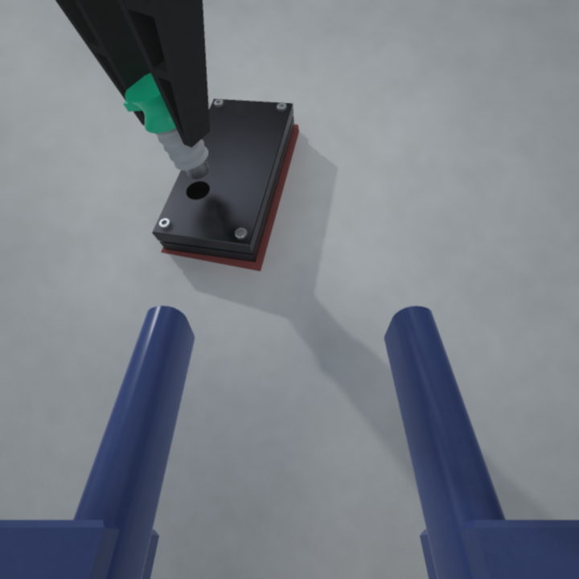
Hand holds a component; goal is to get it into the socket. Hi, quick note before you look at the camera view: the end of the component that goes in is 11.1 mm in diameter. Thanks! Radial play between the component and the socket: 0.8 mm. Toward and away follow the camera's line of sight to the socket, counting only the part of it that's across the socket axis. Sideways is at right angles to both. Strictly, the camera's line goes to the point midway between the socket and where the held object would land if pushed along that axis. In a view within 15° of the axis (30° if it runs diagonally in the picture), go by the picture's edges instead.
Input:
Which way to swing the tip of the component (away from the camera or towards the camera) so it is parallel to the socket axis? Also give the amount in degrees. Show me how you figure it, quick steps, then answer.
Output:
If it were straight, the component would be seen about 49° from end-on
It's seen about 57° from end-on
Its back end leans 57 - 49 = 8° away from the camera, so its tip points towards the camera
Answer: 8 deg away
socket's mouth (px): (197, 190)
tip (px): (199, 172)
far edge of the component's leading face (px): (197, 167)
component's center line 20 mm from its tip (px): (178, 135)
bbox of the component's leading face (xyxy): [190, 165, 208, 179]
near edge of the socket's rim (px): (201, 198)
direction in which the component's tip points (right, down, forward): [0.21, 0.49, 0.84]
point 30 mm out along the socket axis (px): (174, 141)
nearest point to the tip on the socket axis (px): (190, 174)
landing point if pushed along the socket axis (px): (206, 188)
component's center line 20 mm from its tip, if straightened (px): (183, 137)
